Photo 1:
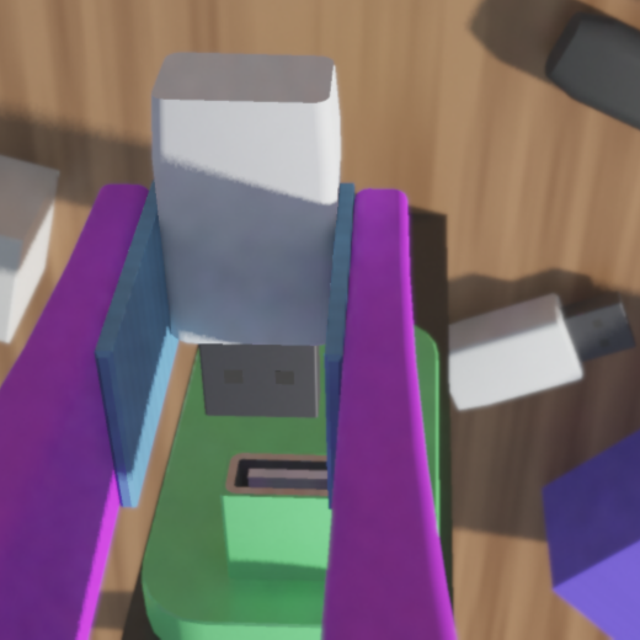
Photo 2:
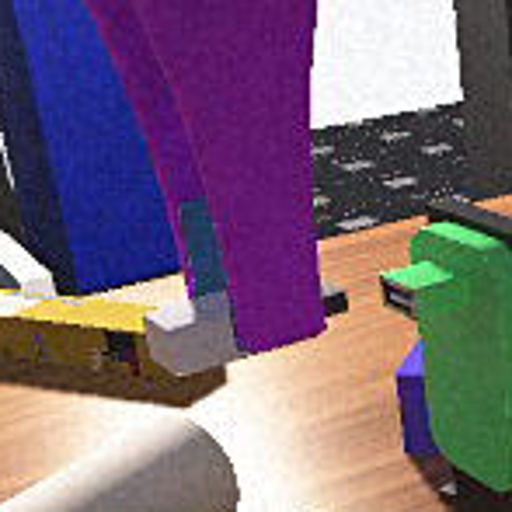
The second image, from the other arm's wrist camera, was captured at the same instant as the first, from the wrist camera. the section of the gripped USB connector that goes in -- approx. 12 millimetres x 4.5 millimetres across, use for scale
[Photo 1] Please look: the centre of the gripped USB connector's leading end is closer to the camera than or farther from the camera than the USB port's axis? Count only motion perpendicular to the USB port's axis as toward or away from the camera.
closer
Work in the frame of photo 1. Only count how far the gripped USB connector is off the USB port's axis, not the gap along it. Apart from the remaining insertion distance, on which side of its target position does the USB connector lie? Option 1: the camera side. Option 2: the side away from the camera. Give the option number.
1
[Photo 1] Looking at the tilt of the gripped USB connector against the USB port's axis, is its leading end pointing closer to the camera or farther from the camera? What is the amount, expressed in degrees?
0.2° closer
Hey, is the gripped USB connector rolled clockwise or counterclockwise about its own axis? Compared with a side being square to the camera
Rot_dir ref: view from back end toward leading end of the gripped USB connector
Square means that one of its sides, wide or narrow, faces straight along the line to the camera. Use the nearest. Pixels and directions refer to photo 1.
clockwise
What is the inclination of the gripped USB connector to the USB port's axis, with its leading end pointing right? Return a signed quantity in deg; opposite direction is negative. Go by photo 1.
-0.4
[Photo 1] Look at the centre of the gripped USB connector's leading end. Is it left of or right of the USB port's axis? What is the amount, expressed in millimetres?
2.3 mm left
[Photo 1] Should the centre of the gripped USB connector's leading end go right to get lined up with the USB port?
yes
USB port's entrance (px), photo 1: (287,474)
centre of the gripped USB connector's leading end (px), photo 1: (263,404)
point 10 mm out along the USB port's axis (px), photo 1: (284,411)
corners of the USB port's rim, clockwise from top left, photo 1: (238,458), (340,461), (338,490), (233,487)
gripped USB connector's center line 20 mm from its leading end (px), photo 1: (254,249)
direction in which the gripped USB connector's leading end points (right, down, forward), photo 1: [-0.03, 0.82, 0.58]
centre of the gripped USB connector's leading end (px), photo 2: (334,294)
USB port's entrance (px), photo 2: (398,297)
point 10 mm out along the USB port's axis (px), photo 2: (358,309)
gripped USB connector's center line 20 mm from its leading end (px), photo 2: (247,319)
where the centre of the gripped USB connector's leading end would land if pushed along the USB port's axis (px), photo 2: (398,276)
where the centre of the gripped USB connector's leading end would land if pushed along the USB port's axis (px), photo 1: (270,507)
